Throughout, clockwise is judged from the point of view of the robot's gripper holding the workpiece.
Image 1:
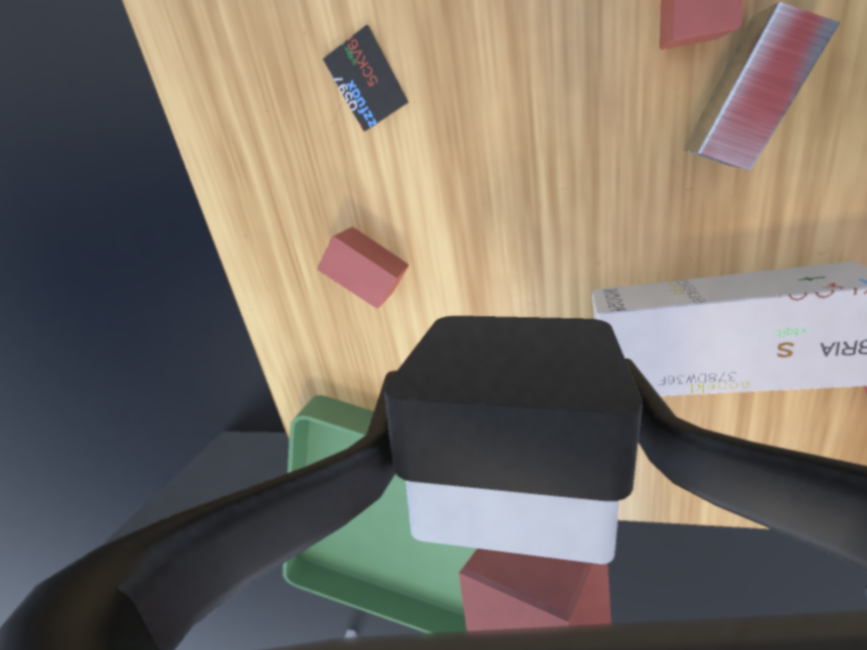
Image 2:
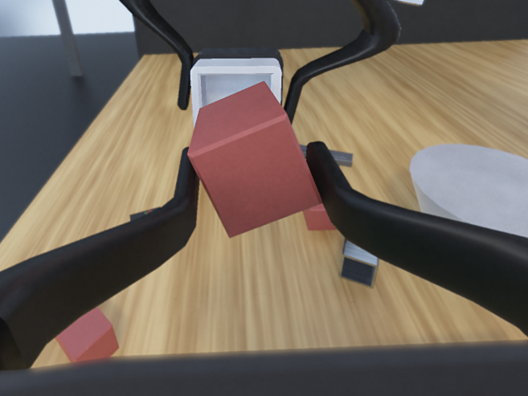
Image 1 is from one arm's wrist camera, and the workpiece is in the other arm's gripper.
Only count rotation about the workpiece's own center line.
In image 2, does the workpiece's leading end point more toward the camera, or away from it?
away

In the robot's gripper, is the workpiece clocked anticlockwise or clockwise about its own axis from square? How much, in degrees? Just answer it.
21° anticlockwise
